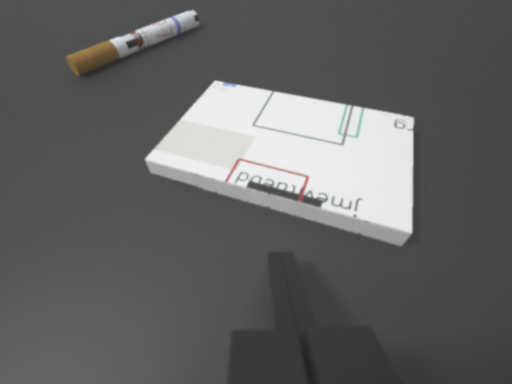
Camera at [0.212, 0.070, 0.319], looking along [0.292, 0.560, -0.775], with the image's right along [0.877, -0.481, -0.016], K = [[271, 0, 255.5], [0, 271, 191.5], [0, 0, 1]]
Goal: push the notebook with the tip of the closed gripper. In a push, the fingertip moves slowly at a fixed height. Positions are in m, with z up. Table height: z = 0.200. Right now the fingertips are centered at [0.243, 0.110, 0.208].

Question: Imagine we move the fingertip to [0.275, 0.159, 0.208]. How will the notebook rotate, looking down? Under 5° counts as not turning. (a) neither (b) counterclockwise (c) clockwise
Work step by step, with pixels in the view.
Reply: The push goes from [279, 264] to [281, 167].
In the view, it goes mostly up.
The center of mass is at [286, 144].
The push's line passes through the center of mass.
Pushing up, through the center of mass, slides it with almost no turn.
Answer: a
